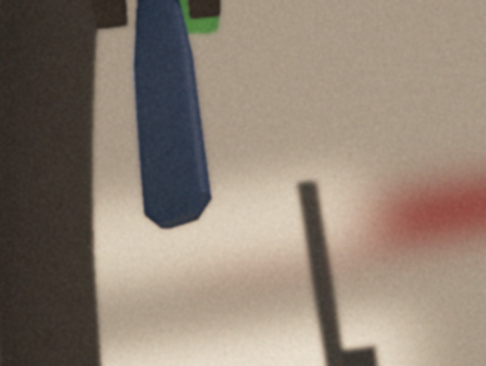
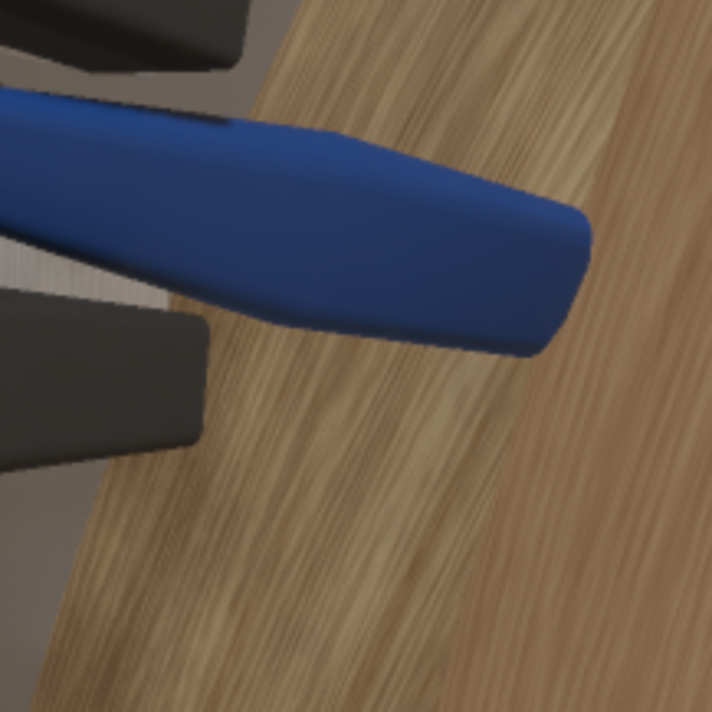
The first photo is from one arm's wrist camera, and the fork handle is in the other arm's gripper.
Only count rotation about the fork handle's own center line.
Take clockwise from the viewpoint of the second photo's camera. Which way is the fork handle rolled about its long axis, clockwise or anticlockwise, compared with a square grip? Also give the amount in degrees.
clockwise, 22 degrees
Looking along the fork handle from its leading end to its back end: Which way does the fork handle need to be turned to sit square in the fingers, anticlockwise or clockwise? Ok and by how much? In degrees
clockwise, 22 degrees
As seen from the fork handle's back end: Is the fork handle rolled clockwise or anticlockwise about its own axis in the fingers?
clockwise
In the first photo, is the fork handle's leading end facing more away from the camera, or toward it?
toward
